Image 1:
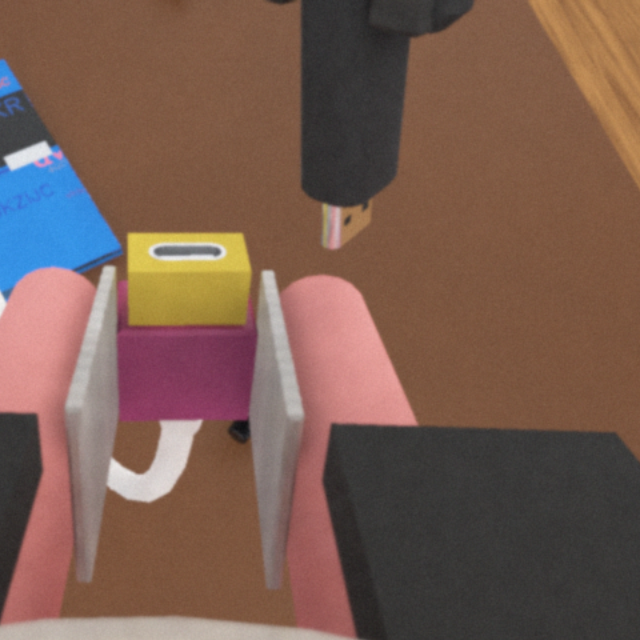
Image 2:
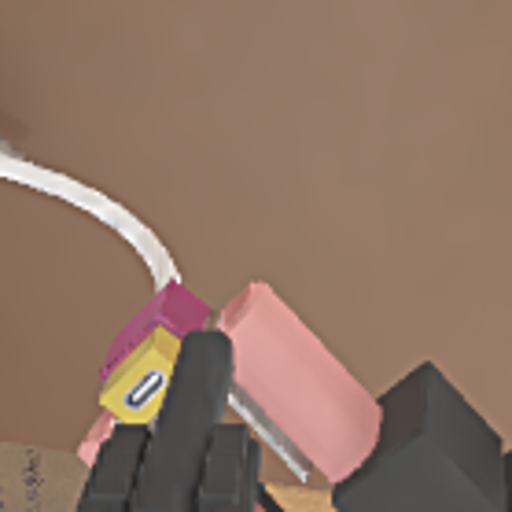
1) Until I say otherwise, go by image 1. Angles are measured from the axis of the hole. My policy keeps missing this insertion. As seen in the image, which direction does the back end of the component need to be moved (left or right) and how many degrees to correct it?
Right, 8 degrees
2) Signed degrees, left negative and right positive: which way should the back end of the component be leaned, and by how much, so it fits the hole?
+8°
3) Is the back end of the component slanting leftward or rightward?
It slants leftward.
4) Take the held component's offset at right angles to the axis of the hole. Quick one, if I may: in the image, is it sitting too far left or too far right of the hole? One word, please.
right
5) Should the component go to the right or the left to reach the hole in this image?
The left
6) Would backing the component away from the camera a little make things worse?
Yes
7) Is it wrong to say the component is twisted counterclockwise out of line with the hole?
No
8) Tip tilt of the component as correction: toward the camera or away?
As correction, the tip should be tilted 5° toward the camera.
